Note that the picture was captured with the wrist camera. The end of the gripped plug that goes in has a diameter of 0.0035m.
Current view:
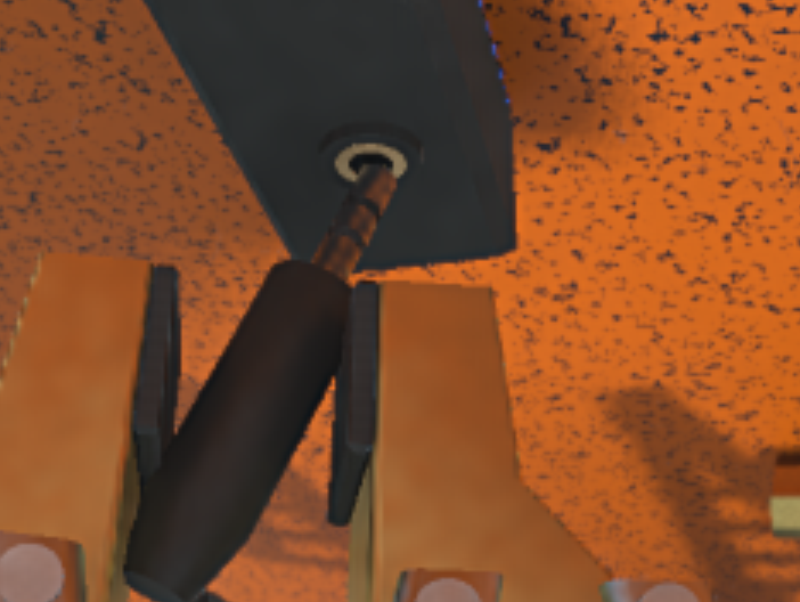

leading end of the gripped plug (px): [381, 172]
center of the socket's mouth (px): [370, 164]
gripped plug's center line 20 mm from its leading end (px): [286, 351]
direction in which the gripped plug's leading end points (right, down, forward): [0.45, -0.66, 0.60]
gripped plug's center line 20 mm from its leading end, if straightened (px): [375, 375]
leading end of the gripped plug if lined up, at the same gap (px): [370, 177]
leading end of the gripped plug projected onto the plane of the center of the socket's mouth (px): [381, 159]

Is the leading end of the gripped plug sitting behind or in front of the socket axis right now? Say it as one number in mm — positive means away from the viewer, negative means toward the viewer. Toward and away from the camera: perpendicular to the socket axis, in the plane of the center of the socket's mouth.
-0.8

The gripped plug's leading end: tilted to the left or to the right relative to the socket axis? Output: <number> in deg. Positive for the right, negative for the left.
21

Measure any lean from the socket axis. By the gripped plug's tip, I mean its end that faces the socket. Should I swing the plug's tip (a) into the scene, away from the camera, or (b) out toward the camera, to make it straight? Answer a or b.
b

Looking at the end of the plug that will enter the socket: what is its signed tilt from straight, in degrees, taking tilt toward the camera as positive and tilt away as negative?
-4°
